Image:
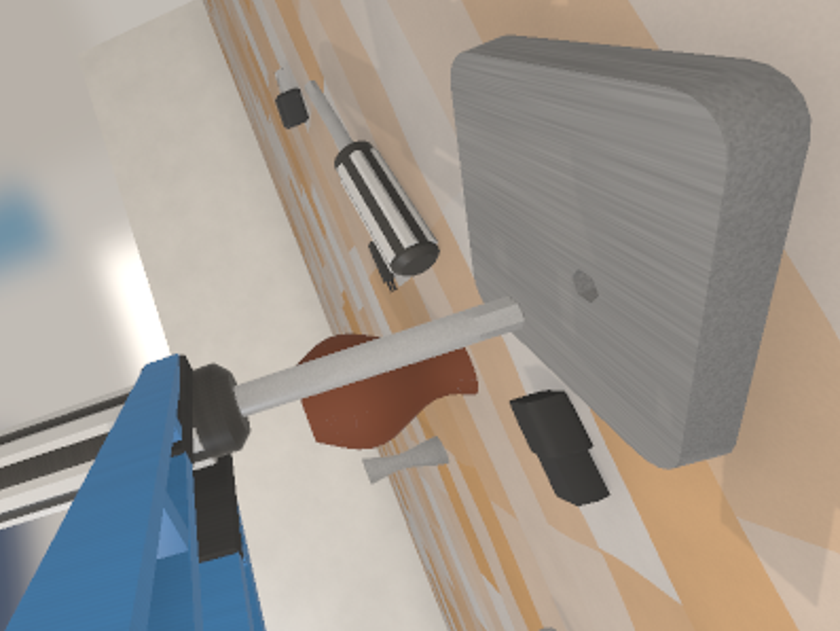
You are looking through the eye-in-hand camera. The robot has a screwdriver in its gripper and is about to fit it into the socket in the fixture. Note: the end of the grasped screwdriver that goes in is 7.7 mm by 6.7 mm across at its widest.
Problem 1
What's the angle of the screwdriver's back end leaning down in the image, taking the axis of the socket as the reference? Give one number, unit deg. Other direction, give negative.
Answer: 0
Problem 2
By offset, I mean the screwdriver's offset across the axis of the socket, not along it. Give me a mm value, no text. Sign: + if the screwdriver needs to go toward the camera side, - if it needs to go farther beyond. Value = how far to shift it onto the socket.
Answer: -3.4
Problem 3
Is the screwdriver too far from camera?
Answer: No
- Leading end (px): (516, 311)
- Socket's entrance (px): (584, 286)
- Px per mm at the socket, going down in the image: 4.7
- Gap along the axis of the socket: 16.6 mm
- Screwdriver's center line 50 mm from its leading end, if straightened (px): (301, 381)
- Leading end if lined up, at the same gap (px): (509, 310)
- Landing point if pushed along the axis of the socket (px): (594, 286)
